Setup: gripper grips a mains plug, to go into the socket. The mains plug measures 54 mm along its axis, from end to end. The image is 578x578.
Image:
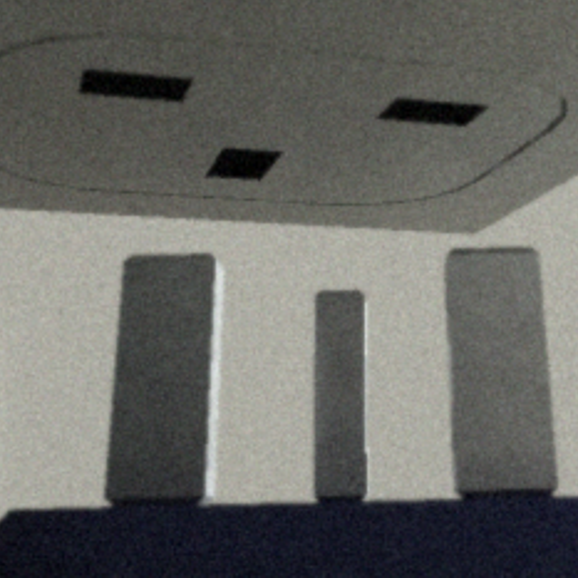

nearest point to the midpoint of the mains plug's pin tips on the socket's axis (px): (257,275)
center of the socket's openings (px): (261,138)

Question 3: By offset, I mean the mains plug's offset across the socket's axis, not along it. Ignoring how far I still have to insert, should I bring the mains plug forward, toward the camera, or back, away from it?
I should bring it forward.

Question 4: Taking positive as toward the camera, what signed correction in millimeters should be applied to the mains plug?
+2 mm
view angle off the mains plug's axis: 80°
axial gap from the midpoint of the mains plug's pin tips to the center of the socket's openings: 1.1 cm

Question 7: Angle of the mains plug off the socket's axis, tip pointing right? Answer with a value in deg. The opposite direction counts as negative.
0

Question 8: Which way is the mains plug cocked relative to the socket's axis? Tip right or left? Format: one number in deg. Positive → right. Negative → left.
0
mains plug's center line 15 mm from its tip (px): (338,493)
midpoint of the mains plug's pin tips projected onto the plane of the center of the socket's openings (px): (337,147)
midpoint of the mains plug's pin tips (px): (338,280)

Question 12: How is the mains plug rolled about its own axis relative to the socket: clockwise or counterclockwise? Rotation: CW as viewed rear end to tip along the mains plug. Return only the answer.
counterclockwise

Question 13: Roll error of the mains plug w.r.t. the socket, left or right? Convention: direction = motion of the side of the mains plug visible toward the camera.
left
